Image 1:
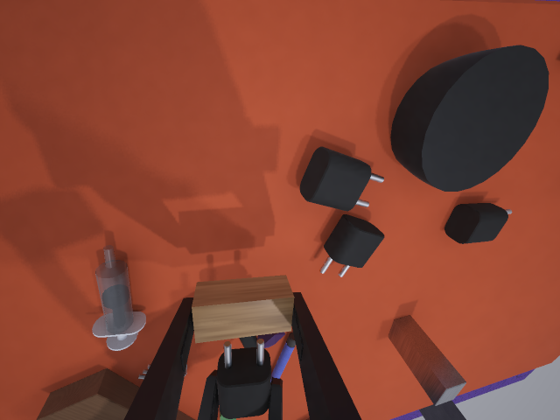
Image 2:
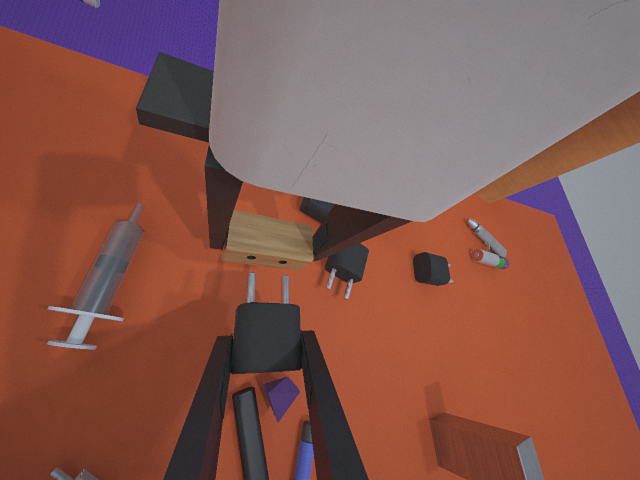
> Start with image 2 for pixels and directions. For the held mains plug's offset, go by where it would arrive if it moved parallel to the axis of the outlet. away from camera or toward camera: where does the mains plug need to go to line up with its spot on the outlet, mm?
away from camera, 1.7 mm
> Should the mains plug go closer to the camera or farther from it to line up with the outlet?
Farther
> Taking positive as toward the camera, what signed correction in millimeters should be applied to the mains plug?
-1.7 mm
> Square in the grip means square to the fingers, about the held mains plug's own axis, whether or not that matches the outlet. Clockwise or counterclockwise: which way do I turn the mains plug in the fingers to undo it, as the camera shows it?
counterclockwise
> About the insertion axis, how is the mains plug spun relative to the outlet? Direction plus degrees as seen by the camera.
CCW 4°
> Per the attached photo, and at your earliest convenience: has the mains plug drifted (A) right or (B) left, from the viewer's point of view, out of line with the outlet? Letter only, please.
A
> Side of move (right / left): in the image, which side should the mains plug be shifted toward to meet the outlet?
Left
